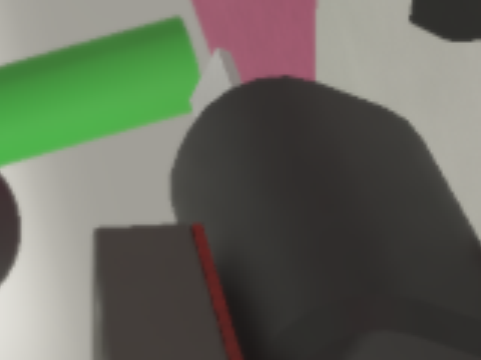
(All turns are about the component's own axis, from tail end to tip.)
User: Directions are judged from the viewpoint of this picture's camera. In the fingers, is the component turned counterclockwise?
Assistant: No
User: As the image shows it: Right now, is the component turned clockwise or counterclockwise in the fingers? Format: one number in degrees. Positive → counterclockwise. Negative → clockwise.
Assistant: -24
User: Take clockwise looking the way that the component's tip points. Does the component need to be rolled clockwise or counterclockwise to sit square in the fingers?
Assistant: Counterclockwise
